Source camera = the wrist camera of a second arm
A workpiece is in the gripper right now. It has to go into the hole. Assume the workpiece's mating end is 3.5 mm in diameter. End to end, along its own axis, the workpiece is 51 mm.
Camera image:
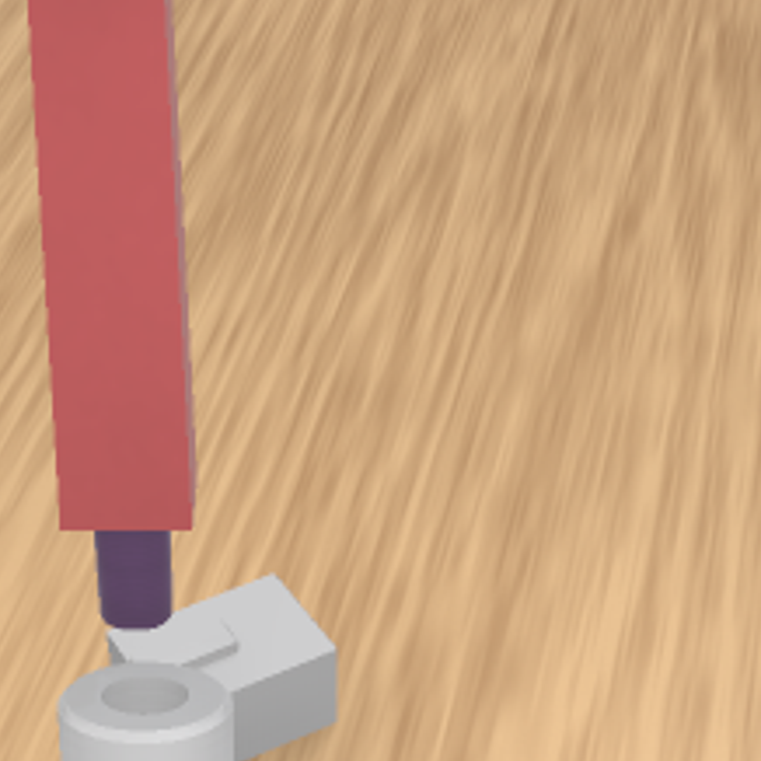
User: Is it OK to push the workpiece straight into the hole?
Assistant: Not yet. Swing the workpiece's back end 5° away from the camera, pivoting on its tip. Move the workpiece 5.7 mm towards the camera. Then slide it straight in.
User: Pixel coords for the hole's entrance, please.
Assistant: [145, 695]
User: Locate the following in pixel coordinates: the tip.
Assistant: [136, 614]
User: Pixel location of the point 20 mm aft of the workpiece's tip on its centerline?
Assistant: [110, 156]
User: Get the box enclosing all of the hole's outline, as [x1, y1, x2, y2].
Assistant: [101, 676, 188, 714]
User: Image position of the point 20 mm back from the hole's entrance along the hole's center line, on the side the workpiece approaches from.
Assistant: [129, 216]
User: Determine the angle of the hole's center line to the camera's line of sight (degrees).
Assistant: 65°
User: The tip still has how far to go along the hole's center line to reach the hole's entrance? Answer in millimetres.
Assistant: 1.5 mm
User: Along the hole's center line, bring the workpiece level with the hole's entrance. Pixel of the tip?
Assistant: [137, 643]
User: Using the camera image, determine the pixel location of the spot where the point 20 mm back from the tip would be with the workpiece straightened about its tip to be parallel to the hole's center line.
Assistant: [120, 147]
